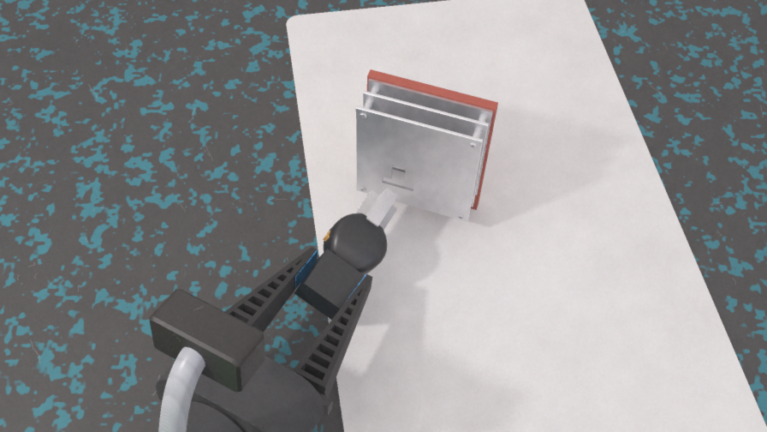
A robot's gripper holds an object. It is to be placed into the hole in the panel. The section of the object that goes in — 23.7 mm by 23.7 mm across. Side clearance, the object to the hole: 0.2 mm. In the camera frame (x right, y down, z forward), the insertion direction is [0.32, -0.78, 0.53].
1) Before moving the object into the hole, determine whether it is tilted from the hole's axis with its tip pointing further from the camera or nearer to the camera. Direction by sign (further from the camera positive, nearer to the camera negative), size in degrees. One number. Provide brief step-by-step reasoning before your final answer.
If it were straight, the object would be seen about 56° from end-on
It's seen about 61° from end-on
Its tail end leans 61 - 56 = 5° further from the camera, so its tip points nearer to the camera
Answer: -5
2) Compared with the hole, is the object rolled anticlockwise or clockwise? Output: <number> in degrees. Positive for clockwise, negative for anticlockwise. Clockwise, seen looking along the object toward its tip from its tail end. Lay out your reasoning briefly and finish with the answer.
Across its tip, its midline runs from (374, 187) to (399, 206)
Matched to the hole, that would run from (373, 190) to (400, 203)
So it's rolled about 23° clockwise
Answer: 23
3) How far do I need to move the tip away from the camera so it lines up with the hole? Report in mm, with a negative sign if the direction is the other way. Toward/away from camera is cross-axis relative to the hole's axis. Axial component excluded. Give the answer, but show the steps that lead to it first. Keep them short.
Tip at (386, 197), hole at (398, 177)
Gap along the axis ≈ 14.2 mm
Pushed straight in, it lands at (393, 182)
Its miss has a component of 6.5 px further from the camera
Scale that way ≈ 0.79 px/mm
Offset = 6.5 / 0.79 = 8.2 mm
Answer: -8.2
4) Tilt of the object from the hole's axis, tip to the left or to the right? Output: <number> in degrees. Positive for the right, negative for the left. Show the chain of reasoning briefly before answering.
Tip at (386, 197)
50 mm back along its center line: (352, 249)
If it were straight, that would be at (364, 252)
The difference has a component of 11.9 px to the left
At about 1.44 px/mm, that's 11.9 / 1.44 = 8.3 mm
Its tail end leans asin(8.3 / 50) = 10° that way, so its tip points to the right
Answer: 10
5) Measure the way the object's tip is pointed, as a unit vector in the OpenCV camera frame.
[0.48, -0.75, 0.46]
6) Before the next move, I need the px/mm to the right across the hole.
1.4
